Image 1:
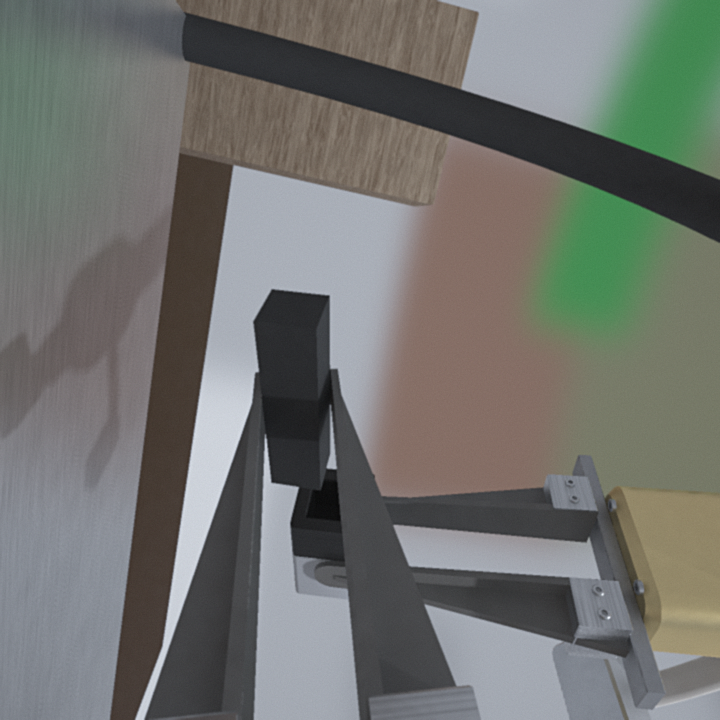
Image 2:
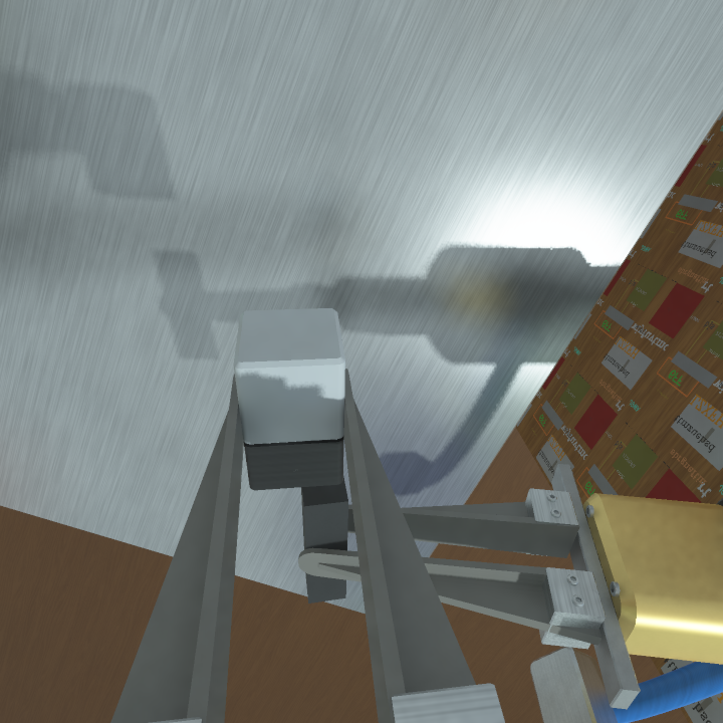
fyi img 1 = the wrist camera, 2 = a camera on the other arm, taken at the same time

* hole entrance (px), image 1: (334,498)
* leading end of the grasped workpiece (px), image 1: (301,467)
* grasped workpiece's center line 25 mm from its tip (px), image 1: (298,411)
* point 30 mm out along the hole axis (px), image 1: (334,443)
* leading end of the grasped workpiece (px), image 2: (323,486)
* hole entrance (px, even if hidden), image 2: (296,453)
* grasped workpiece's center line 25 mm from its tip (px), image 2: (324,530)
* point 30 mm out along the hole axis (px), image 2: (299,514)
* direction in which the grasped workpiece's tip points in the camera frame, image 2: [0.03, -0.82, -0.57]
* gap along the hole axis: 27.0 mm
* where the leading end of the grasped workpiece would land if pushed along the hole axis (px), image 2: (323,432)
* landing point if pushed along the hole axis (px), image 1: (304,517)

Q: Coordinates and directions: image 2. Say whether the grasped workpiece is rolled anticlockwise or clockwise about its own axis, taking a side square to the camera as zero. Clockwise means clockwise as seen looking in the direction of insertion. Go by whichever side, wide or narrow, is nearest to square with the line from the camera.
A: clockwise

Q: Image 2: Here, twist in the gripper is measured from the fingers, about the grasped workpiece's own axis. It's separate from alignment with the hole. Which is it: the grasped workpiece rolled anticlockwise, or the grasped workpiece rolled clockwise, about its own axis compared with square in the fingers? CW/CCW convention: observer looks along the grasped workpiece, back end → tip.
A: clockwise

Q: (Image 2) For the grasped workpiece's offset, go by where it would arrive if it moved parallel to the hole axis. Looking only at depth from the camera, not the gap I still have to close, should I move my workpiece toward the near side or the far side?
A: Toward the near side.

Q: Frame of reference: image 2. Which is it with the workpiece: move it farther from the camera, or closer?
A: Move it closer to the camera, 9.6 mm.

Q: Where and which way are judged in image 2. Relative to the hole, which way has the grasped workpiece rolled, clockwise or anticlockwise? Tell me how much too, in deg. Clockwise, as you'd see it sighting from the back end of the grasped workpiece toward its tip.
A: 3.0 deg clockwise

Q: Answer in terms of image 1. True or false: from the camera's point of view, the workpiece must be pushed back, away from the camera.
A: True

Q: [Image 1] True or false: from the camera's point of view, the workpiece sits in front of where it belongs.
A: True
